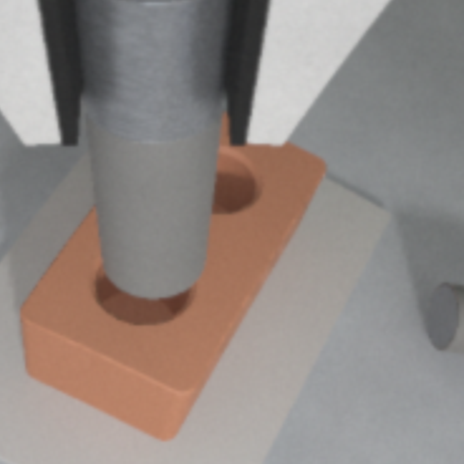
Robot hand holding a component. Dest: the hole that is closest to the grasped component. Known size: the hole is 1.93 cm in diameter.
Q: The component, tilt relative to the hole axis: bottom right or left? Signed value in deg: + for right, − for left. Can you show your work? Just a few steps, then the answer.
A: Bottom at (153, 257)
50 mm back along its center line: (153, 50)
If it were straight, that would be at (199, 52)
The difference has a component of 45.3 px left
At about 8.25 px/mm, that's 45.3 / 8.25 = 5.5 mm
Its top leans asin(5.5 / 50) = 6° that way, so its bottom points right
=> +6
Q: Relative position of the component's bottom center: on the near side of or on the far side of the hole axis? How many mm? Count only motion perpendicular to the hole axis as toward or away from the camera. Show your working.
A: Bottom at (153, 257), hole at (143, 280)
Gap along the axis ≈ 18.4 mm
Pushed straight in, it lands at (143, 307)
Its miss has a component of 26.1 px to the near side
Scale that way ≈ 4.08 px/mm
Offset = 26.1 / 4.08 = 6.4 mm
=> 6.4 mm to the near side
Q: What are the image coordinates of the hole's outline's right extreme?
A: (190, 289)
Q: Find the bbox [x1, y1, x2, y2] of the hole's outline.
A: [95, 243, 190, 320]
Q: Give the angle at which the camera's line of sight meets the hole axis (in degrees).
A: 33
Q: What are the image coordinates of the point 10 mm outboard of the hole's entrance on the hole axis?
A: (148, 254)
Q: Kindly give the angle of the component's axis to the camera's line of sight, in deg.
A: 34
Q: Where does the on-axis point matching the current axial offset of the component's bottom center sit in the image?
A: (153, 229)
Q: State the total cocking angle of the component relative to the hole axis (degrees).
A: 6
